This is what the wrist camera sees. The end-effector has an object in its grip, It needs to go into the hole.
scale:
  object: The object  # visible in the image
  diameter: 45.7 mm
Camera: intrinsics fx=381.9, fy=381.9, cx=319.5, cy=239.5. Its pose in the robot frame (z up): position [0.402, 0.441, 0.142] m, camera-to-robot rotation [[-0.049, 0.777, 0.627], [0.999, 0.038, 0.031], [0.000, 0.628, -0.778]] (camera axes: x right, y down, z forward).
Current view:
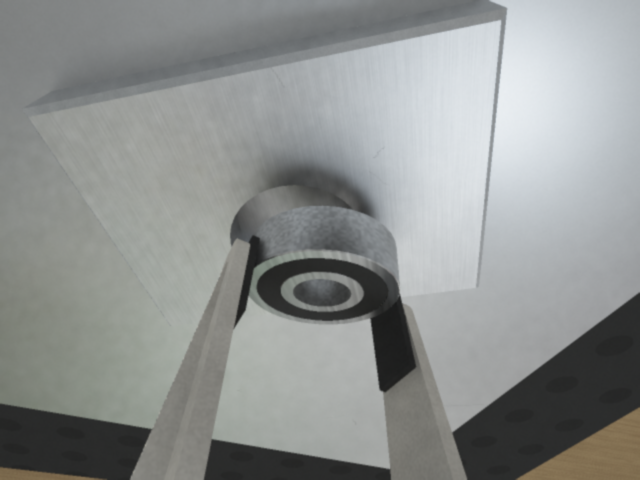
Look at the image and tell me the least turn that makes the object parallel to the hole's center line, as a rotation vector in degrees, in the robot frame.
[-2, -15, 0]
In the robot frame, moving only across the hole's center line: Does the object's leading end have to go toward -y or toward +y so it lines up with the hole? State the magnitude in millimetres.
8.7 mm -y
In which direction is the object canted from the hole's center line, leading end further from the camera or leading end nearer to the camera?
Nearer
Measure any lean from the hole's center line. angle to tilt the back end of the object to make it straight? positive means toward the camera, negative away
+15°
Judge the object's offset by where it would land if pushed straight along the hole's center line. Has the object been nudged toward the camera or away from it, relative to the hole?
Toward it
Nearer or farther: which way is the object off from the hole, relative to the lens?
Nearer
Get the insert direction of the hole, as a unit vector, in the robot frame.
[0.00, 0.00, -1.00]
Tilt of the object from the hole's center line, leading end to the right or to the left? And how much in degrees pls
2° right
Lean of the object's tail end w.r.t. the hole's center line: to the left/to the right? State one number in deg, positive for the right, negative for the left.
-2
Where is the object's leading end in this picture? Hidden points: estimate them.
(323, 252)
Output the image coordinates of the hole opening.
(297, 243)
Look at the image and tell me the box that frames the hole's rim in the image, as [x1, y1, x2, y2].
[230, 185, 364, 290]
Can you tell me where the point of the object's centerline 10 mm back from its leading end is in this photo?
(322, 280)
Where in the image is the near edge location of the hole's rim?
(298, 185)
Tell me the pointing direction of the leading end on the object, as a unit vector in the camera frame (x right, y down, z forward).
[0.04, -0.81, 0.58]
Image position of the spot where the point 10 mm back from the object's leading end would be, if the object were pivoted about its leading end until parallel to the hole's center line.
(324, 274)
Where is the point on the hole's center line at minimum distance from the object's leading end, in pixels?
(296, 260)
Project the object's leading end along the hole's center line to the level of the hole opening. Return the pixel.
(323, 235)
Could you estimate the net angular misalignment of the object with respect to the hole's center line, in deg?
16
